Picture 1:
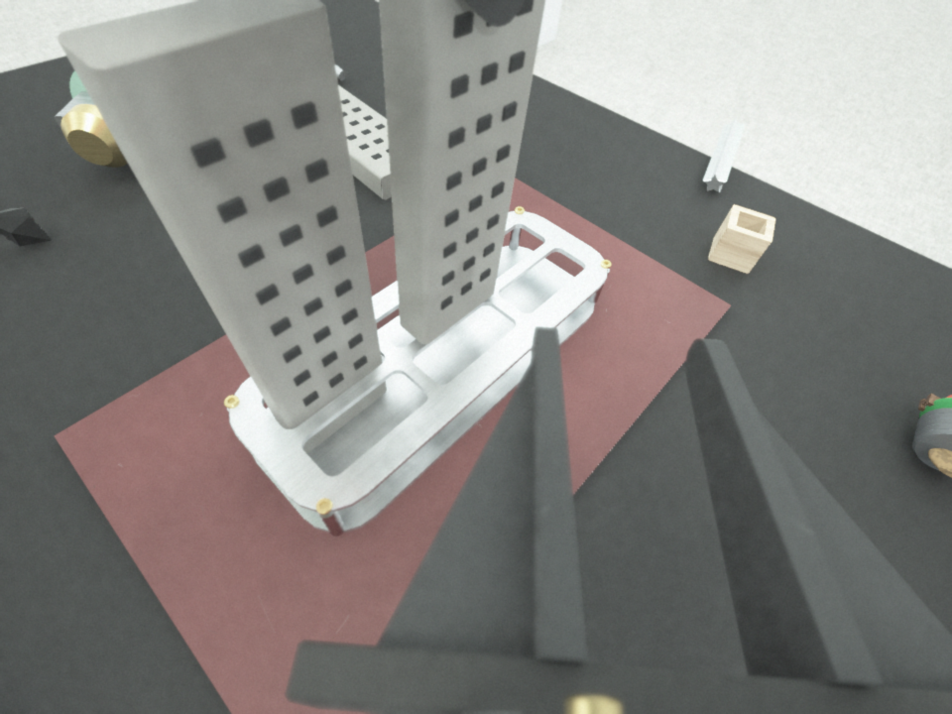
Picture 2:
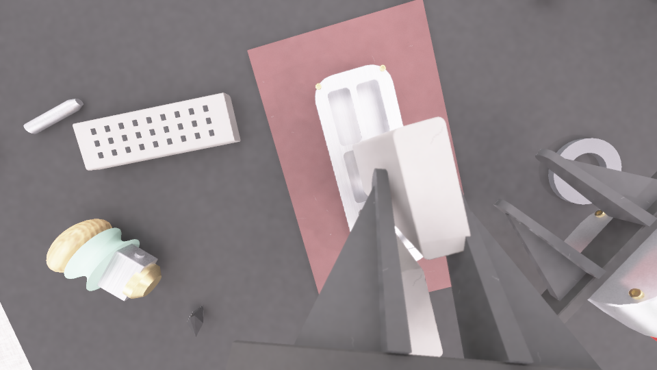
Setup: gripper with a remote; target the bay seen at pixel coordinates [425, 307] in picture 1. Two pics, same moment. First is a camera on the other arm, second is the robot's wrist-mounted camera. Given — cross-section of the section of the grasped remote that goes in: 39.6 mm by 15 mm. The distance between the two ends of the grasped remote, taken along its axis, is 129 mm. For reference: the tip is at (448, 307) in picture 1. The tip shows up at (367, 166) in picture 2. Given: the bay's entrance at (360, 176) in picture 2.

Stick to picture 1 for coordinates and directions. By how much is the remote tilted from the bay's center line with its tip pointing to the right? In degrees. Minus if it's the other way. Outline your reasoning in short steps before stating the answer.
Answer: Tip at (448, 307)
50 mm back along its center line: (455, 199)
If it were straight, that would be at (452, 198)
The difference has a component of 3.7 px to the right
At about 3.3 px/mm, that's 3.7 / 3.3 = 1.1 mm
Its rear end leans asin(1.1 / 50) = 1° that way, so its tip points to the left
Answer: -1
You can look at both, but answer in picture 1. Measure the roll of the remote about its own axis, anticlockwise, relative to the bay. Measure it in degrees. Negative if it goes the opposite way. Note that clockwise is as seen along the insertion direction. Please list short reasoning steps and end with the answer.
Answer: Across its tip, its midline runs from (435, 297) to (462, 318)
Matched to the bay, that would run from (435, 297) to (462, 318)
So it's rolled about 0°
Answer: 0
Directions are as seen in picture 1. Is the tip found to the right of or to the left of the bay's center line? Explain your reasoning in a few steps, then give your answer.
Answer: Tip at (448, 307), bay at (425, 307)
Gap along the axis ≈ 1.6 mm
Pushed straight in, it lands at (448, 310)
Its miss has a component of 23.5 px to the right
Scale that way ≈ 2.57 px/mm
Offset = 23.5 / 2.57 = 9.1 mm
Answer: right
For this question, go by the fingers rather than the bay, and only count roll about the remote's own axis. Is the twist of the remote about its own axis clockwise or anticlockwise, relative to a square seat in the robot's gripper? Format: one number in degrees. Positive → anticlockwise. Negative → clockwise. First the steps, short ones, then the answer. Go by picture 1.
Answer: Across its tip, its midline runs from (435, 297) to (462, 318)
Square in the fingers, that would run from (440, 294) to (457, 321)
So it's rolled about 20° anticlockwise
Answer: 20
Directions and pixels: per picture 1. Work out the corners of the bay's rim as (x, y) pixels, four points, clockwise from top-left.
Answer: (368, 324), (447, 270), (478, 292), (399, 351)
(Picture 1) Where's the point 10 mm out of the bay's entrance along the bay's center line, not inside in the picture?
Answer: (424, 290)
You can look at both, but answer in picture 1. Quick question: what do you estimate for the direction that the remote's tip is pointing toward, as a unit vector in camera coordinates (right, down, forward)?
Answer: [-0.09, 0.58, 0.81]
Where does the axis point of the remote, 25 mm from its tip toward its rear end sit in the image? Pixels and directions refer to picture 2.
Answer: (373, 168)
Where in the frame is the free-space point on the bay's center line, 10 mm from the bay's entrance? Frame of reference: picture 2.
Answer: (361, 177)
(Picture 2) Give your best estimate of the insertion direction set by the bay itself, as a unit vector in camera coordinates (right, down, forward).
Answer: [0.02, -0.13, 0.99]
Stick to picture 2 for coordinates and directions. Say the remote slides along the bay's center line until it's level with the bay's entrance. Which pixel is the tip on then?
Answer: (367, 166)
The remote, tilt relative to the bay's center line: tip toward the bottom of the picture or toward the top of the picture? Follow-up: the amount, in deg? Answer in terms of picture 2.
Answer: 1° down
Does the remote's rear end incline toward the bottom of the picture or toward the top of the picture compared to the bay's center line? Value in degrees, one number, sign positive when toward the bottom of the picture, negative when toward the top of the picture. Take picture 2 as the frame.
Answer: -1
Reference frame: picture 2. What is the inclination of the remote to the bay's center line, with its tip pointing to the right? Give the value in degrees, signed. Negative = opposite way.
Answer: -1
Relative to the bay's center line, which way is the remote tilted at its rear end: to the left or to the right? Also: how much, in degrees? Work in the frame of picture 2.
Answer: 1° right
